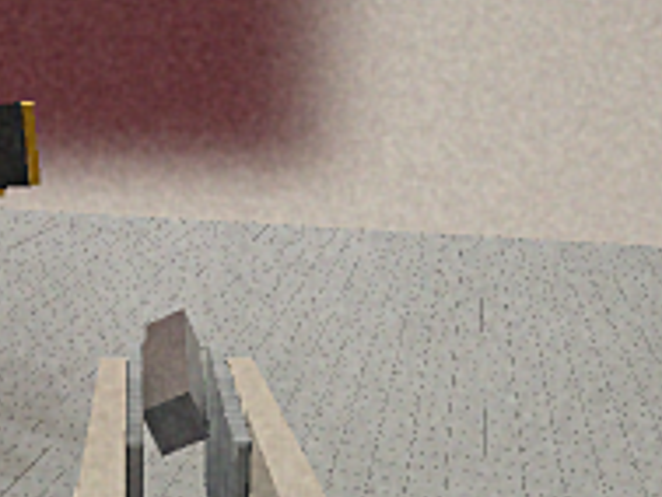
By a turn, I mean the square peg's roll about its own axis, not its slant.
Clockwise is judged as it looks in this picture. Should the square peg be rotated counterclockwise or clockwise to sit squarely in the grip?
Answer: Clockwise

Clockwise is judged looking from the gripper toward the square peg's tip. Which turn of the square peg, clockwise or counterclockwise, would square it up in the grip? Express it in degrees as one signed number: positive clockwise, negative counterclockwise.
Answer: 25

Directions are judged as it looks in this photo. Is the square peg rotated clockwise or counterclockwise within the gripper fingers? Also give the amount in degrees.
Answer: Counterclockwise, 25 deg
